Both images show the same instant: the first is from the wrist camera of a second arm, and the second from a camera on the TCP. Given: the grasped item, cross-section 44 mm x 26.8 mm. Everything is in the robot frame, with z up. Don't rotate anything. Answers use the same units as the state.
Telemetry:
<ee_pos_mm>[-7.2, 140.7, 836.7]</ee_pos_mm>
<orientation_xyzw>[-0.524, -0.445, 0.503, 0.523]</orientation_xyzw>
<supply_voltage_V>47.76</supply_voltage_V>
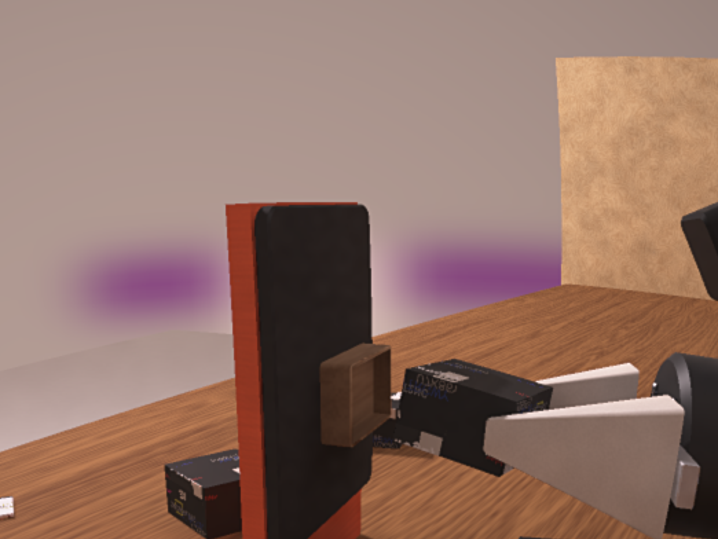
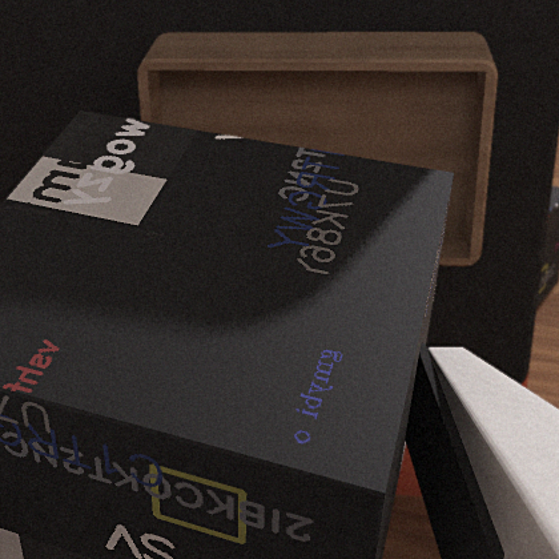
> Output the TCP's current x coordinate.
-7.2 mm
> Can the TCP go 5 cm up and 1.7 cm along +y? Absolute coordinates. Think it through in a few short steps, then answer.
Now at [-7.2, 140.7, 836.7]
Move by [0.0, 17.0, 50.0]
x: -7.2 + 0.0 = -7.2
y: 140.7 + 17.0 = 157.7
z: 836.7 + 50.0 = 886.7
Answer: [-7.2, 157.7, 886.7]
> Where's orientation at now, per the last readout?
[-0.524, -0.445, 0.503, 0.523]
